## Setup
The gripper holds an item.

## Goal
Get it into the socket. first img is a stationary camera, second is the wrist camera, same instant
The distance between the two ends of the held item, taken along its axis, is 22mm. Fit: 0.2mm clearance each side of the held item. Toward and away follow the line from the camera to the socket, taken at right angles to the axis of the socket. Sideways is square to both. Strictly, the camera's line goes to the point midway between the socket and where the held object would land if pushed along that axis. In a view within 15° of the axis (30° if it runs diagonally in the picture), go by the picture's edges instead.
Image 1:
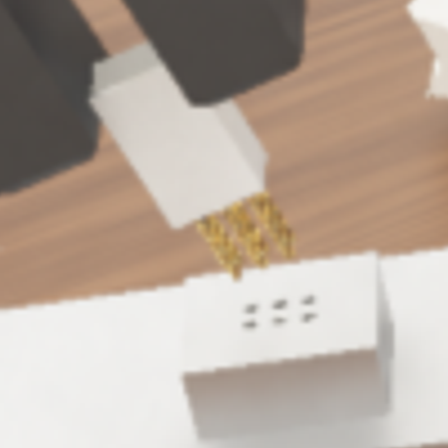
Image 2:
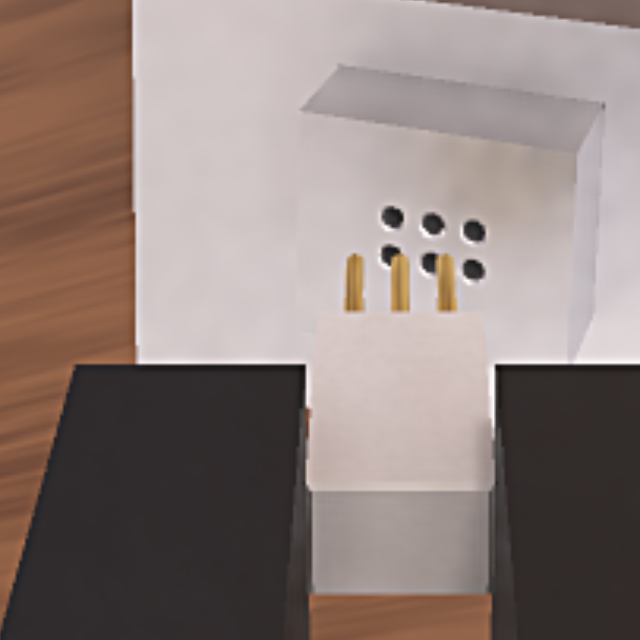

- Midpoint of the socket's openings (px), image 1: (279, 312)
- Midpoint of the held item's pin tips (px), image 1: (265, 259)
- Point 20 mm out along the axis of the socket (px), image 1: (231, 124)
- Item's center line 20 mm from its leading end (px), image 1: (148, 80)
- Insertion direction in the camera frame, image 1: [0.07, 0.79, 0.61]
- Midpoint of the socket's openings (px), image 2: (431, 245)
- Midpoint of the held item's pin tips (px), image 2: (400, 281)
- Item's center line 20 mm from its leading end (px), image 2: (400, 512)
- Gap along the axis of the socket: 6 mm
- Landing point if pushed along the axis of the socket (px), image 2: (431, 233)
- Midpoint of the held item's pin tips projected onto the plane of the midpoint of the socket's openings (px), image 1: (280, 316)
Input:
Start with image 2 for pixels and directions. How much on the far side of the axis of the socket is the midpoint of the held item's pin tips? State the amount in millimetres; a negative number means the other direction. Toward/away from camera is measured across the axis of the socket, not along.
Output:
-1
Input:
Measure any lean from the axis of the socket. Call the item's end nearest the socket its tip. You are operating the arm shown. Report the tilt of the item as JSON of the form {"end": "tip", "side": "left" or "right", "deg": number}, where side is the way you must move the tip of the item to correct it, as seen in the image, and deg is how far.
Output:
{"end": "tip", "side": "right", "deg": 17}
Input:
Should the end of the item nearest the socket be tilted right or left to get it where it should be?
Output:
right
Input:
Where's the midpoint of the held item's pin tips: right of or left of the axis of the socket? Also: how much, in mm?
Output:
0 mm
